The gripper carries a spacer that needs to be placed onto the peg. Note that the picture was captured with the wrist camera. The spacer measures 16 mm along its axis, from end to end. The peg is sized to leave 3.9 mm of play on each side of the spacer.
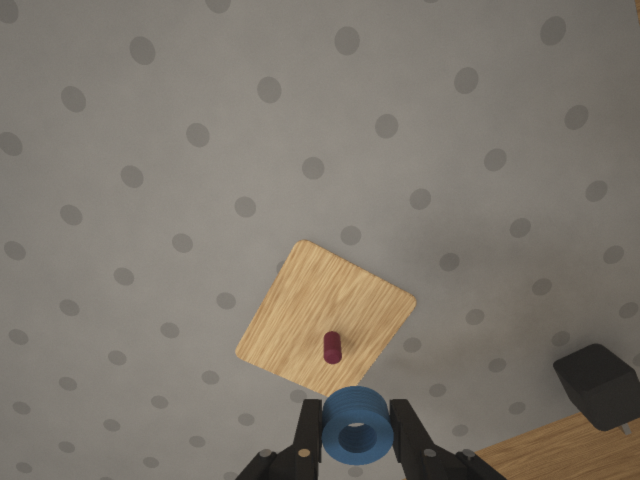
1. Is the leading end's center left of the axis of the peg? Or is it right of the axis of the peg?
Right
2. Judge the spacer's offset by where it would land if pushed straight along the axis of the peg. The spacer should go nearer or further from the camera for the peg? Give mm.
Nearer, 11.2 mm.
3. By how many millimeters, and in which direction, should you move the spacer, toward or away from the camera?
11.2 mm toward the camera
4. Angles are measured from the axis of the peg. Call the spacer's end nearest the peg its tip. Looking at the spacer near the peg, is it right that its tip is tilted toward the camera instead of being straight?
No
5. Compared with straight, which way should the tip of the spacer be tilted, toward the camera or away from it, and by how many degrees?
Toward the camera, 2°
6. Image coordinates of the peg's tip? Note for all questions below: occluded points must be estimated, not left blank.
(332, 359)
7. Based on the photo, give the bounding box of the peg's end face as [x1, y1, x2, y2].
[326, 354, 339, 364]
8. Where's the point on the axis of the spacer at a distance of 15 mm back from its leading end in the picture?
(357, 436)
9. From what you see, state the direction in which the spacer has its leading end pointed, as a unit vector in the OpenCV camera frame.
[0.00, -0.29, 0.96]
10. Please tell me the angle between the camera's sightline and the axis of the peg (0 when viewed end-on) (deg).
40°
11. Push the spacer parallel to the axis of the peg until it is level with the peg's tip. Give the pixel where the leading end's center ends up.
(350, 372)
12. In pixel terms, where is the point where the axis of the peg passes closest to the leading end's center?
(334, 398)
